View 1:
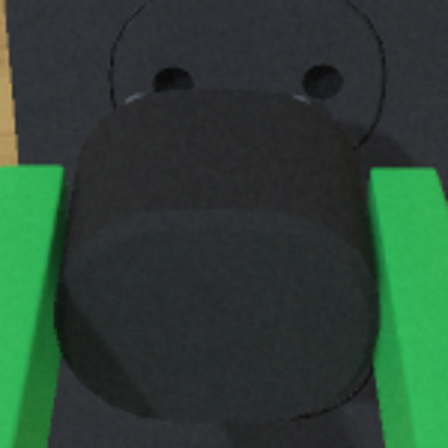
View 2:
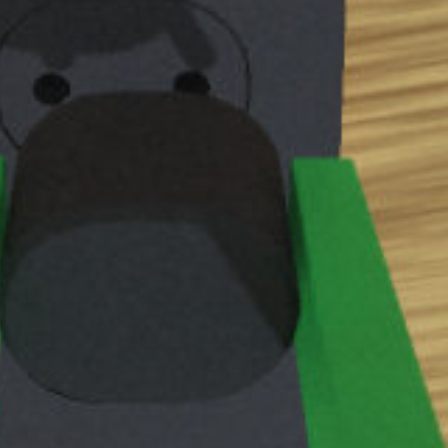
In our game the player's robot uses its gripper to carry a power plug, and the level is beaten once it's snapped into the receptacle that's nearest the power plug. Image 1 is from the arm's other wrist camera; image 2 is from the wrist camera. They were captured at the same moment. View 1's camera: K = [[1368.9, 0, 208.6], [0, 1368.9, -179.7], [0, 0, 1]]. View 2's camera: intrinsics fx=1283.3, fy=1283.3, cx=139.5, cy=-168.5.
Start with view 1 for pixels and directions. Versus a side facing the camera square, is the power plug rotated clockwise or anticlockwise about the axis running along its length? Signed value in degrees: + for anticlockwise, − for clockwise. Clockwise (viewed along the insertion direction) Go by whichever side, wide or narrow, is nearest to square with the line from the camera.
0
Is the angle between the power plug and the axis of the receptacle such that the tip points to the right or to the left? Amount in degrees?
0°
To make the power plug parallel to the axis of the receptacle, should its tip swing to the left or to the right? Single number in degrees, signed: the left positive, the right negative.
0
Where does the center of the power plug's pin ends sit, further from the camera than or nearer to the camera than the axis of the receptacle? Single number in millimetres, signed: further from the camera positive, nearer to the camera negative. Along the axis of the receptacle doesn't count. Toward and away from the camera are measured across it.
0.2
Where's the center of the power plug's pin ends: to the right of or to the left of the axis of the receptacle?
Left
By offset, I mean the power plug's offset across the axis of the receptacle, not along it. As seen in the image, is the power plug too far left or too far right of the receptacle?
Too far left
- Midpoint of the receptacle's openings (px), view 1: (247, 83)
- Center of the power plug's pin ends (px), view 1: (217, 107)
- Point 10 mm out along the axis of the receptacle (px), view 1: (249, 128)
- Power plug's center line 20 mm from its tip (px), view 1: (217, 207)
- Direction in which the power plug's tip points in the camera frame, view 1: [0.01, -0.36, 0.93]
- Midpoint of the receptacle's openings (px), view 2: (121, 88)
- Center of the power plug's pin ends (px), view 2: (148, 107)
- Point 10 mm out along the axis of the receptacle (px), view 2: (119, 130)
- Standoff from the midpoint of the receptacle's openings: 5.0 mm
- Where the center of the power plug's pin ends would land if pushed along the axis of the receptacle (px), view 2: (148, 86)
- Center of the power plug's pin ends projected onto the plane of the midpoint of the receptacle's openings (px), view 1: (218, 85)
